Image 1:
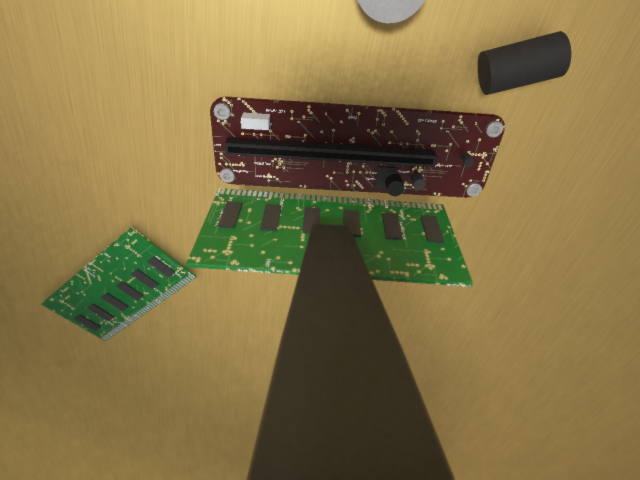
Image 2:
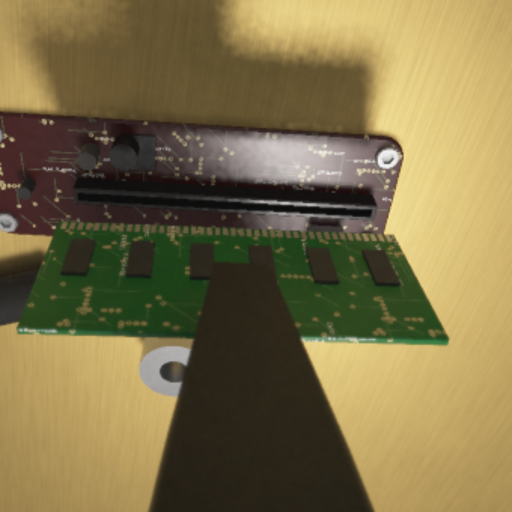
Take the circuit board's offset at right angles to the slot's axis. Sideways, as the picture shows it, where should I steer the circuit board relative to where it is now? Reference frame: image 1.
Further right
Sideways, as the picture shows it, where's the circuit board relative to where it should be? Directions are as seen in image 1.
Too far left
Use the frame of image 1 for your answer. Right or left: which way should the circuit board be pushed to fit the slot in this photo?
It should be pushed to the right.
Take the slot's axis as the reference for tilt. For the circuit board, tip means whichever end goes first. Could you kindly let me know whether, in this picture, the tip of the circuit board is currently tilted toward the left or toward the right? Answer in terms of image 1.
The tip is tilted toward the right.
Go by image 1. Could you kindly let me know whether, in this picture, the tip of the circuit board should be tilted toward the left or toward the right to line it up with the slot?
The tip should be tilted toward the left.
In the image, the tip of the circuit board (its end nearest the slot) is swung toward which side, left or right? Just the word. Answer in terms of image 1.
right
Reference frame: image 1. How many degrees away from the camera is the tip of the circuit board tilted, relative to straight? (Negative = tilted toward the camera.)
-2°
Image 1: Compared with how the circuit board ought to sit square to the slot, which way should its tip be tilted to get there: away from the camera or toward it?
Away from the camera
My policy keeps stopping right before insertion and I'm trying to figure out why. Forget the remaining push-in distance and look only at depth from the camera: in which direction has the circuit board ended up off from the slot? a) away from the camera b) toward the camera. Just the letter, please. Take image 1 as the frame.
a
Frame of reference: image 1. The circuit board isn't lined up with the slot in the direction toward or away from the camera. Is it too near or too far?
Too far
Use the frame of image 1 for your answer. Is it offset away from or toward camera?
Away
